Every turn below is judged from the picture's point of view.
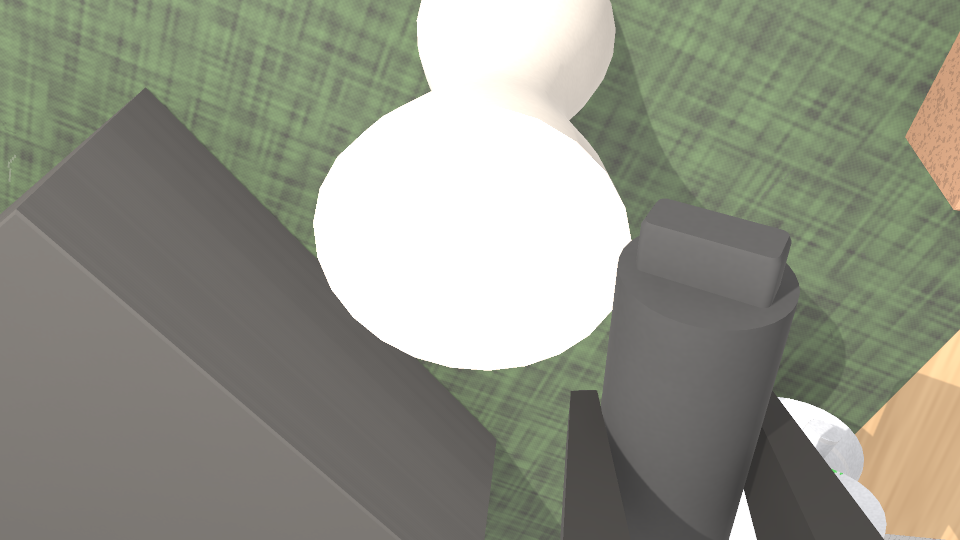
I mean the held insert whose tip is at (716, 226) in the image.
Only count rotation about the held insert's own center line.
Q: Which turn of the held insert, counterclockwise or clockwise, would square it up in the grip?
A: counterclockwise
